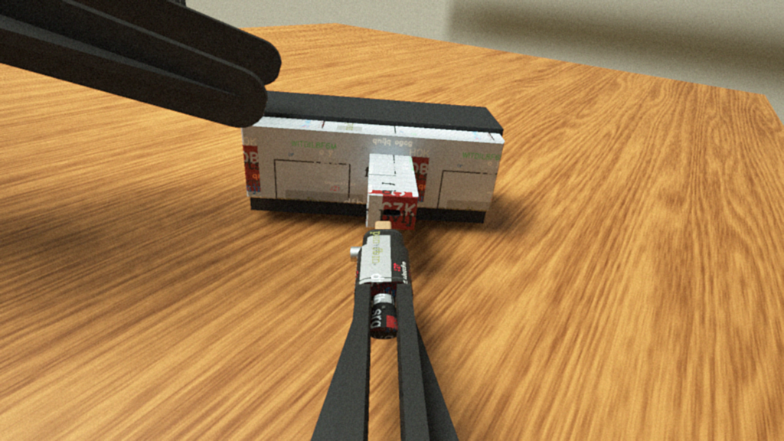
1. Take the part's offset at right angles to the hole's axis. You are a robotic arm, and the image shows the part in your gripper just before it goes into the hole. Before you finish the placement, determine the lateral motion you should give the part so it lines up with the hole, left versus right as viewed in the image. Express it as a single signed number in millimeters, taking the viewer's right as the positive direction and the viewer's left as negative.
+4 mm
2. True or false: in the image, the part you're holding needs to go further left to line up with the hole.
False
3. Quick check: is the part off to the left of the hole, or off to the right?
It's off to the left.
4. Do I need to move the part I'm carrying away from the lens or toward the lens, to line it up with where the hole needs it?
I need to move it toward the lens.
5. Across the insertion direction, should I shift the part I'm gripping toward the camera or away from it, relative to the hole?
I should shift it toward the camera.
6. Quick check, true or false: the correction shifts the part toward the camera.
True
